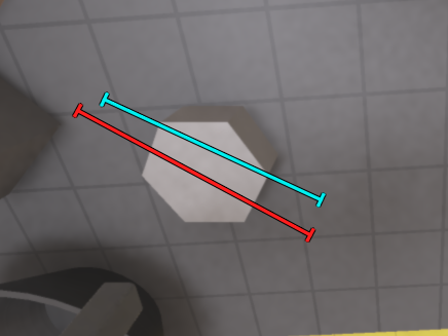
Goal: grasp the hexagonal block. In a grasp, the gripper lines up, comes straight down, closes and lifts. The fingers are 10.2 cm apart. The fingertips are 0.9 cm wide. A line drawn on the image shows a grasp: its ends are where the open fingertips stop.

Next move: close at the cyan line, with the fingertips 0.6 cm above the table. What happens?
It's held firmly, and lifts cleanly.
